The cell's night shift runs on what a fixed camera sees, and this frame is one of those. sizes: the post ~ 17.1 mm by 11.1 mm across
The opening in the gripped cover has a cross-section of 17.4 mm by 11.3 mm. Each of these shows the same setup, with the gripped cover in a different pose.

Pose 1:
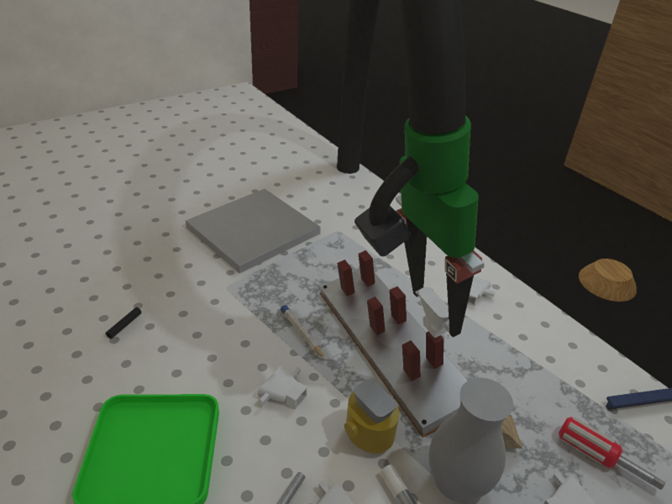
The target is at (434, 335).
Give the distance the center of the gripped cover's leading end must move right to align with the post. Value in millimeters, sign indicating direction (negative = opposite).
0
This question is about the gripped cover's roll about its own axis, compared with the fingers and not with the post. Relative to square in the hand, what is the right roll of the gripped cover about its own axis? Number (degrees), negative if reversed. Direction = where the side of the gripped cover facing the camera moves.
0
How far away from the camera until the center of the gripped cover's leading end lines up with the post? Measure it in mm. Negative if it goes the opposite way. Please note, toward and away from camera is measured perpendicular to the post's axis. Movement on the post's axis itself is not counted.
0
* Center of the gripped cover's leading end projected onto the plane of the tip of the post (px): (434, 335)
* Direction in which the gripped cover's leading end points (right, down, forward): [0.12, 0.73, 0.68]
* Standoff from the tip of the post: 12 mm

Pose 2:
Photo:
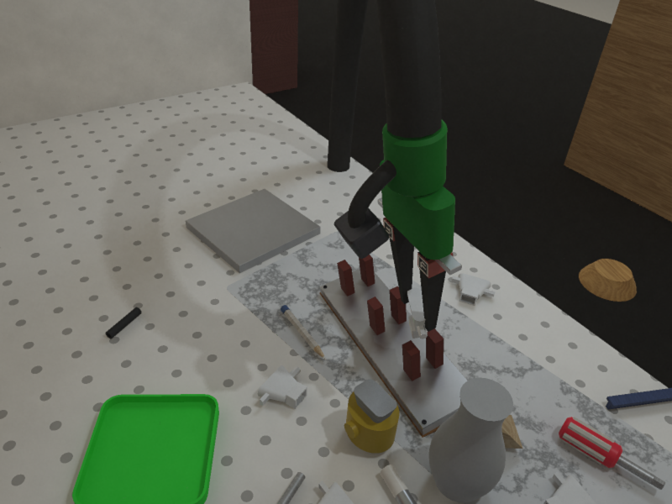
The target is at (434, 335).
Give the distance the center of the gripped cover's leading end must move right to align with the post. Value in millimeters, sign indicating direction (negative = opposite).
17
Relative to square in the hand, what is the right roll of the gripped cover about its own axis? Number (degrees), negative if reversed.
-23
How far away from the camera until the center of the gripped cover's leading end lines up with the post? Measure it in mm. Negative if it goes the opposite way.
-1
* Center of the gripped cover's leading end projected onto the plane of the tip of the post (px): (418, 334)
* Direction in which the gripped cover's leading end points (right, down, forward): [0.11, 0.73, 0.68]
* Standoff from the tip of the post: 8 mm

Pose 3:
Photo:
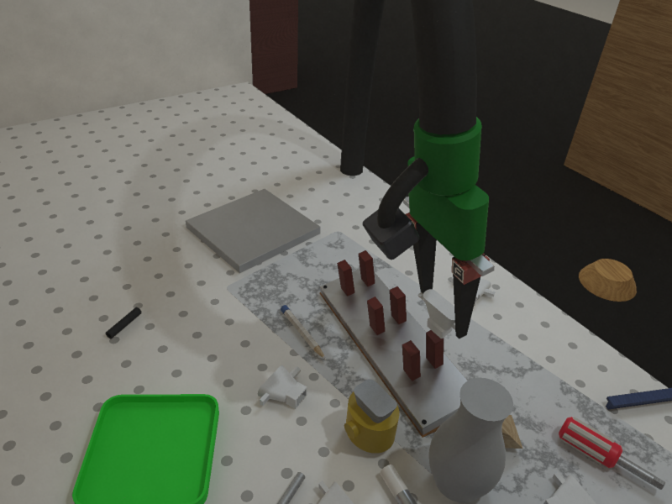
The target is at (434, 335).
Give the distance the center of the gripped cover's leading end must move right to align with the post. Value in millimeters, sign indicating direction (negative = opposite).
-4
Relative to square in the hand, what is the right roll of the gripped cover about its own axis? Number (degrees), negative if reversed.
10
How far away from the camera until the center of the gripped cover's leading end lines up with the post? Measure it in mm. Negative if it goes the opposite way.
2
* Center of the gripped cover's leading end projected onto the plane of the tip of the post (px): (439, 337)
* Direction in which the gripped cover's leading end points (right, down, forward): [0.07, 0.68, 0.73]
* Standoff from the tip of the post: 15 mm

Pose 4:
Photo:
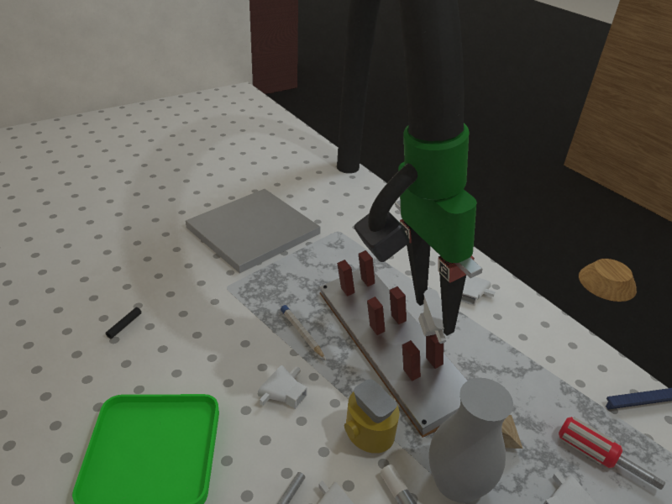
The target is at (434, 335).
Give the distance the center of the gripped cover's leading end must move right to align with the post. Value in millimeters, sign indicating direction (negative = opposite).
7
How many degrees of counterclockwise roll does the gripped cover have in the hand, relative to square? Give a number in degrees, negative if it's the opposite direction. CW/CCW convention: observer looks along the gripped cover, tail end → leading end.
-14
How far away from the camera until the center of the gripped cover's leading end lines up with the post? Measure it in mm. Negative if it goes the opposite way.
-7
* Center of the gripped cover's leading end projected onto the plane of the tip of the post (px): (428, 330)
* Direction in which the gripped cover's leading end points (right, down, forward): [-0.07, 0.54, 0.84]
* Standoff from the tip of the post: 7 mm

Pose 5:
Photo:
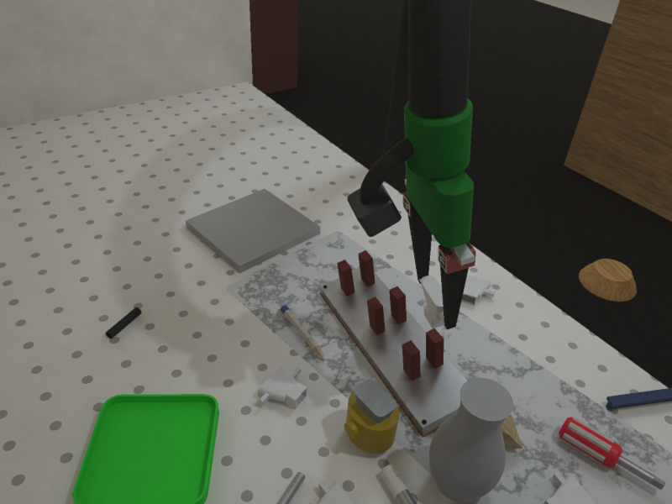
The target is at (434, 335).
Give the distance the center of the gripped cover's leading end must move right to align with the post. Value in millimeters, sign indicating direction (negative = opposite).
0
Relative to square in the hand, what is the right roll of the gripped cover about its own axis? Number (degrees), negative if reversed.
0
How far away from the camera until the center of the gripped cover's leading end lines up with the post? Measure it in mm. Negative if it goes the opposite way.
3
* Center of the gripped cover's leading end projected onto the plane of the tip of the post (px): (434, 337)
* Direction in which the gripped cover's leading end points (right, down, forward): [0.12, 0.76, 0.64]
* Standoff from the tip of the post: 29 mm

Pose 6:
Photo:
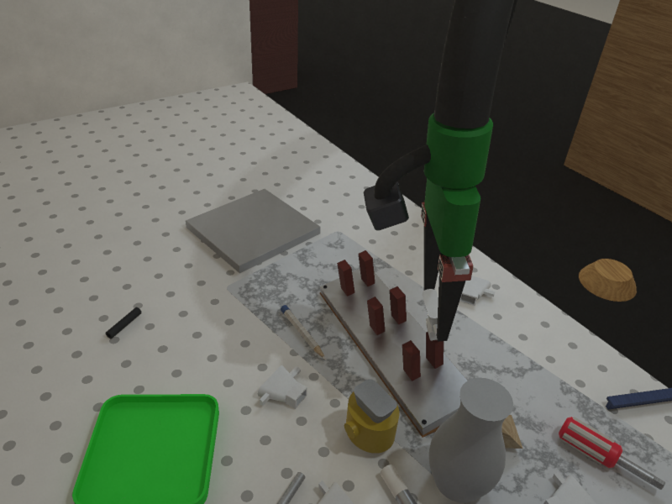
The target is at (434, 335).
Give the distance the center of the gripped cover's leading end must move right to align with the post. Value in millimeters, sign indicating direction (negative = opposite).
-1
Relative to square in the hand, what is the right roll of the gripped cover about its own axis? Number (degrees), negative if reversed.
0
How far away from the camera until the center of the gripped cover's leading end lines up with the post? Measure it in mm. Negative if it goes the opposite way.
1
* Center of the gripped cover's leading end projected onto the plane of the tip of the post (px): (435, 336)
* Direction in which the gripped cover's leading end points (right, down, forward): [0.18, 0.80, 0.57]
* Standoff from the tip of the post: 7 mm
